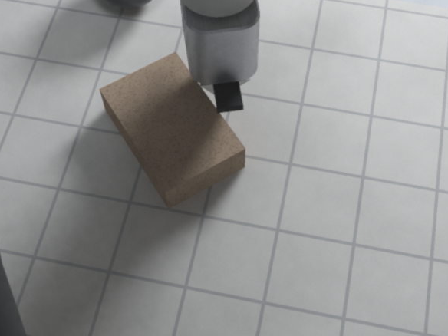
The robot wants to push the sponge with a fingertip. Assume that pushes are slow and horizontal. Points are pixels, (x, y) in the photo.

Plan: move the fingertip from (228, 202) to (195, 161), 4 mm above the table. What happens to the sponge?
It slides along with almost no turn.
